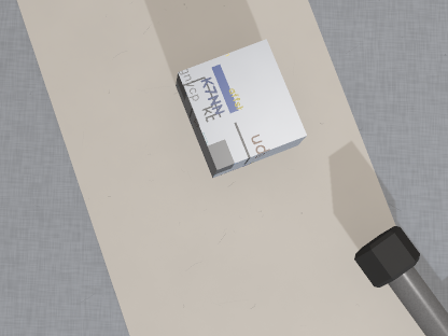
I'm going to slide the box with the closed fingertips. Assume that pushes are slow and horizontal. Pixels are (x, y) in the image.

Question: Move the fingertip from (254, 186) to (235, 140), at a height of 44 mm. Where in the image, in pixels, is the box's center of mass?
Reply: (239, 109)

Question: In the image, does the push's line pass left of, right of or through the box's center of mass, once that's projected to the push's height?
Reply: Left of it

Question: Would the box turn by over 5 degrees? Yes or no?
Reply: Yes
